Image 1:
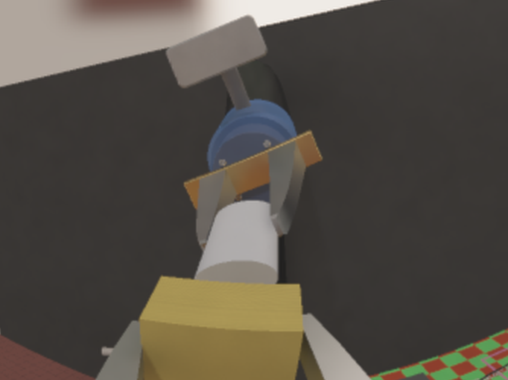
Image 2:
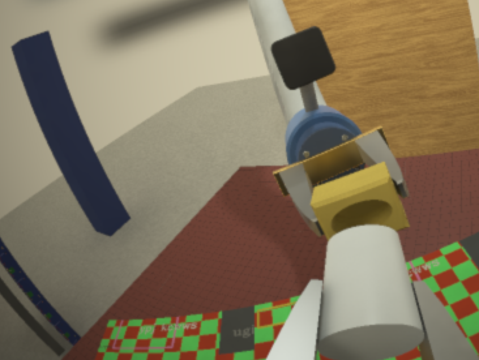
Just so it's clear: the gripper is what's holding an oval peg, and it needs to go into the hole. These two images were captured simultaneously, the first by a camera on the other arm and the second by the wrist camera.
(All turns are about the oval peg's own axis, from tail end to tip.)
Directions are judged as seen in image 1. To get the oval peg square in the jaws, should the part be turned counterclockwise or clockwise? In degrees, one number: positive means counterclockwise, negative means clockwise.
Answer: 13
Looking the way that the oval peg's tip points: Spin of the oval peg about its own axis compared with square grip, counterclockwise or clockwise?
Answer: counterclockwise
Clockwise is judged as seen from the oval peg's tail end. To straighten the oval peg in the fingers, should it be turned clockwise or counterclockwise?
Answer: clockwise
